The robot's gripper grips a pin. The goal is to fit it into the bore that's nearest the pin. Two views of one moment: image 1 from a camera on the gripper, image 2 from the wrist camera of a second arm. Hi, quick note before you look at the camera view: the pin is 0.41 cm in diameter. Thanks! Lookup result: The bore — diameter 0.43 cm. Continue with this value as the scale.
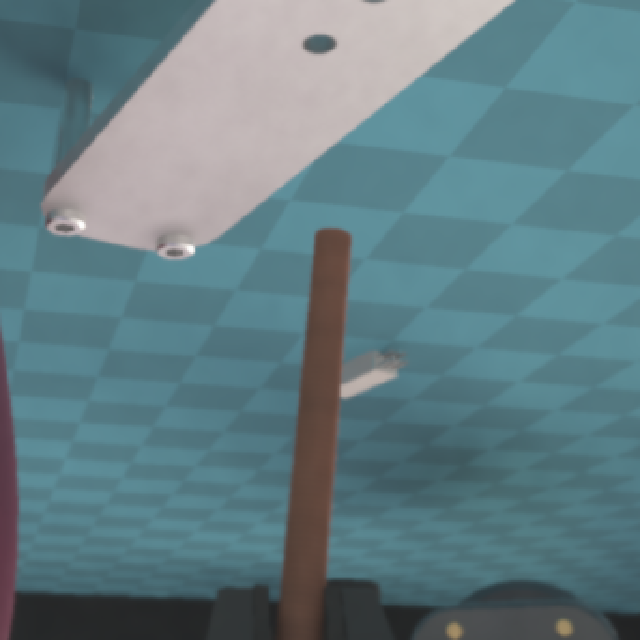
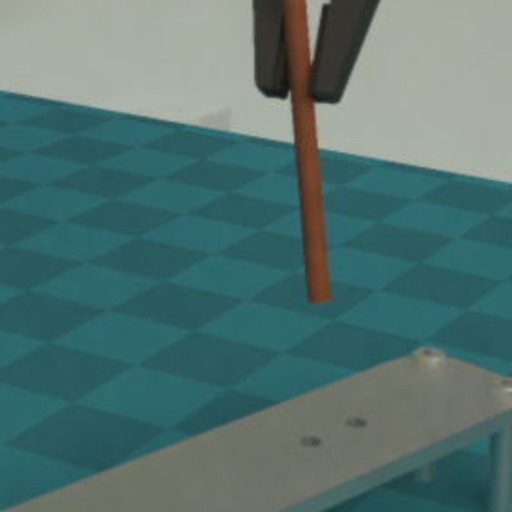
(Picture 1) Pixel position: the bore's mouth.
[319, 44]

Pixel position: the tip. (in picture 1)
[333, 236]

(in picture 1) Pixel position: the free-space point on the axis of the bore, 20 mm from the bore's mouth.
[326, 185]

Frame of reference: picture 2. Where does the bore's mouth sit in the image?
[310, 441]

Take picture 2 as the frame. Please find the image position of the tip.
[318, 300]

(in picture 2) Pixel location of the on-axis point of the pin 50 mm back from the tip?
[296, 22]

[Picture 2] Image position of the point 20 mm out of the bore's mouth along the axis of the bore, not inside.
[314, 340]

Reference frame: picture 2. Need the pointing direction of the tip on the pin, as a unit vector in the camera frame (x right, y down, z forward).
[0.09, 0.97, 0.24]

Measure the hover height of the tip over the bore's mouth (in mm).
27.2 mm

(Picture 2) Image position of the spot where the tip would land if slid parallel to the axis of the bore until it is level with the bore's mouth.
[313, 438]

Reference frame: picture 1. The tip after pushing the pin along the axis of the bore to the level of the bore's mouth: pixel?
[322, 37]

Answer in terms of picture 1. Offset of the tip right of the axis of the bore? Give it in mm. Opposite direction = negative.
+0.4

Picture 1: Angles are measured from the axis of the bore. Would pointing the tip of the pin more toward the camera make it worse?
No

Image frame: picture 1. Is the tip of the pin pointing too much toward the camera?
No

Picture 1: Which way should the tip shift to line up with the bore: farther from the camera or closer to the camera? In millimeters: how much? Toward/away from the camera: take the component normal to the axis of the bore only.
Farther, 1.4 mm

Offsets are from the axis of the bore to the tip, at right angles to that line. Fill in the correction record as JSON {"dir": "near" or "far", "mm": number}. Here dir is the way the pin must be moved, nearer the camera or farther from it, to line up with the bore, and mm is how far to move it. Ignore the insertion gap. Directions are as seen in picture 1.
{"dir": "far", "mm": 1.4}

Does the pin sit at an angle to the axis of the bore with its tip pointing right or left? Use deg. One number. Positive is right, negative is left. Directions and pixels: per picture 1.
+7

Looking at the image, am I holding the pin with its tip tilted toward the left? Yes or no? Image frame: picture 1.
No
